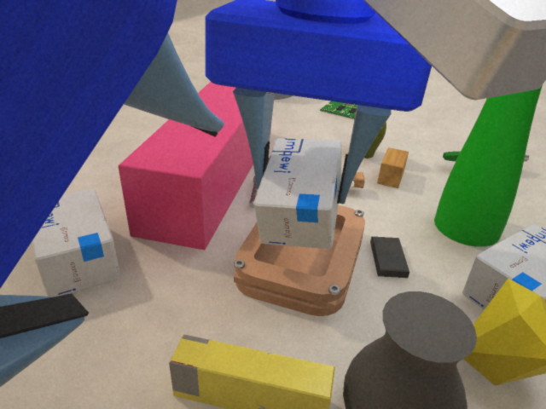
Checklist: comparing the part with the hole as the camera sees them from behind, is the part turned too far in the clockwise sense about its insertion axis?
No
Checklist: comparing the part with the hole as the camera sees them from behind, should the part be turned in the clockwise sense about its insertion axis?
Yes
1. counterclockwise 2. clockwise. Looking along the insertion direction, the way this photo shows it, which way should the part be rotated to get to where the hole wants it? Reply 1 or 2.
2
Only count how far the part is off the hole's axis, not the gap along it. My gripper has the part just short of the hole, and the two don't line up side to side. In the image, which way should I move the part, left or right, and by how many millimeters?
Right, 1 mm
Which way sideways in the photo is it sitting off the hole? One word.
left
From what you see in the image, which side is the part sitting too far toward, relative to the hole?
The left
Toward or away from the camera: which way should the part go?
Away from the camera
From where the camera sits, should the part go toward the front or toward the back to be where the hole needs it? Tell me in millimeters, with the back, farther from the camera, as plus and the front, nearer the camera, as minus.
+3 mm
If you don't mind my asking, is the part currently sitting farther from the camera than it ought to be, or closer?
closer
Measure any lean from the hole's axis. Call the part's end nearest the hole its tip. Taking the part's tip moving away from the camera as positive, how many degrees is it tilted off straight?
9°
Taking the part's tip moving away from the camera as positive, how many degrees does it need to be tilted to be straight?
-9°
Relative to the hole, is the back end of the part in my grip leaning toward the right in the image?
No
